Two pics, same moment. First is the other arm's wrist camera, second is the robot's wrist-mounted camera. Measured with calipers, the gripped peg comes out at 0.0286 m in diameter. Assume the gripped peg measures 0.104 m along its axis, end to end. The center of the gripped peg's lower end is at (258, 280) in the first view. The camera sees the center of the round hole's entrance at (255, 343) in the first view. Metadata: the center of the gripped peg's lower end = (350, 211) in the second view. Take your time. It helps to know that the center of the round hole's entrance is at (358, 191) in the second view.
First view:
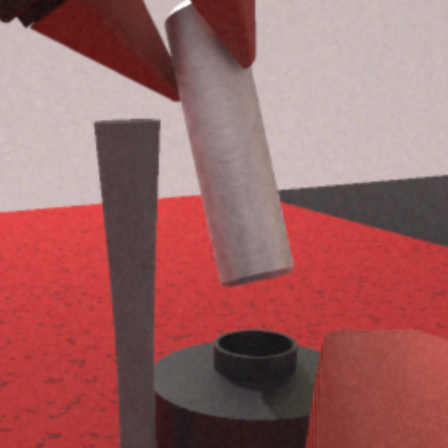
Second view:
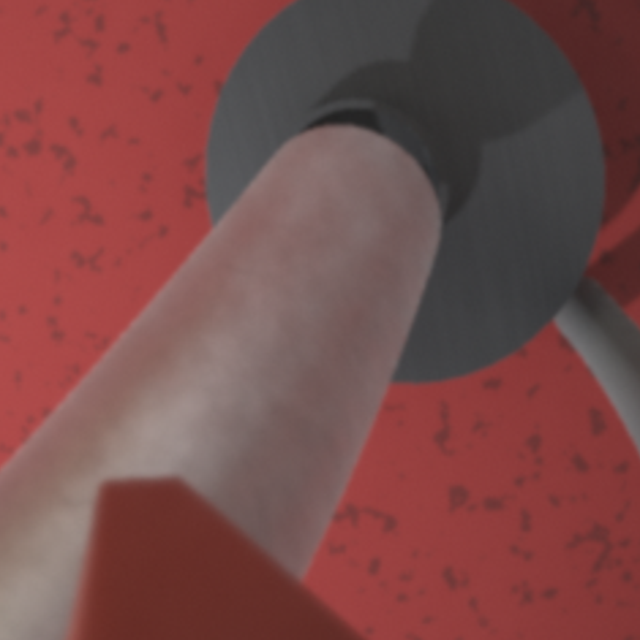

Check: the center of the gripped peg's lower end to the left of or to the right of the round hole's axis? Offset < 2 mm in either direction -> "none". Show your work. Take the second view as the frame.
Leading end at (350, 211), round hole at (358, 191)
Gap along the axis ≈ 25.2 mm
Pushed straight in, it lands at (352, 190)
Its miss has a component of 5.6 px to the left
Scale that way ≈ 5.46 px/mm
Offset = 5.6 / 5.46 = 1.0 mm
Final answer: none

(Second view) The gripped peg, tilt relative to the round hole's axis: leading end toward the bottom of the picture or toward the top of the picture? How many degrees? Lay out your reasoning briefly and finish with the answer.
Leading end at (350, 211)
50 mm back along its center line: (230, 414)
If it were straight, that would be at (342, 289)
The difference has a component of 152.4 px toward the bottom of the picture
At about 9.64 px/mm, that's 152.4 / 9.64 = 15.8 mm
Its rear end leans asin(15.8 / 50) = 18° that way, so its leading end points toward the top of the picture
Final answer: 18° up

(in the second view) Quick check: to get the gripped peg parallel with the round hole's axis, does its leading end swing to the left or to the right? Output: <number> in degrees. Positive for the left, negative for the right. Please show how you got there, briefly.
Leading end at (350, 211)
50 mm back along its center line: (230, 414)
If it were straight, that would be at (342, 289)
The difference has a component of 95.6 px to the left
At about 9.89 px/mm, that's 95.6 / 9.89 = 9.7 mm
Its rear end leans asin(9.7 / 50) = 11° that way, so its leading end points to the right
Final answer: 11
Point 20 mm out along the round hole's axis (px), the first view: (256, 294)
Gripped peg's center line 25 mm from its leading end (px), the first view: (244, 216)
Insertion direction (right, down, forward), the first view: [0.03, 0.93, 0.37]
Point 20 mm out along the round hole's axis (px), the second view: (357, 206)
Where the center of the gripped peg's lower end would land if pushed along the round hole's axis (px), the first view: (256, 342)
